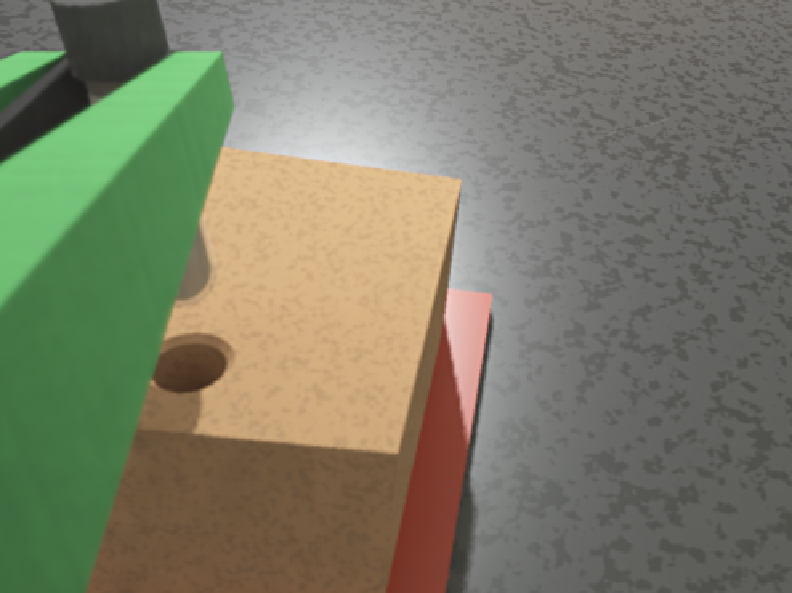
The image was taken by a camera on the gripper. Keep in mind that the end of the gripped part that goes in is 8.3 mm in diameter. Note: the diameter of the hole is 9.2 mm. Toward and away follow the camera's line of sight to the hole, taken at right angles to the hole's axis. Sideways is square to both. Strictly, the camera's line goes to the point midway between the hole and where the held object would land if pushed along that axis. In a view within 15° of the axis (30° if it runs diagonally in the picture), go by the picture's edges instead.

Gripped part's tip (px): [189, 299]
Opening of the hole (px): [189, 361]
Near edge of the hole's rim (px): [189, 387]
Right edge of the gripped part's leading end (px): [204, 295]
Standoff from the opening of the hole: 0.0063 m
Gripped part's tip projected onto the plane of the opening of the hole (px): [189, 336]

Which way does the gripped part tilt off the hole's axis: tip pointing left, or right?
Right

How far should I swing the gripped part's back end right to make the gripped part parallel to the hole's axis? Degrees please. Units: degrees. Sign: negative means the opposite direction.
11

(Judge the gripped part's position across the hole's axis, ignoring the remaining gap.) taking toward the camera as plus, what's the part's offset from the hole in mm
-4.9 mm

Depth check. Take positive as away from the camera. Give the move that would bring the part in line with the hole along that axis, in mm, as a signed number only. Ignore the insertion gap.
-4.9
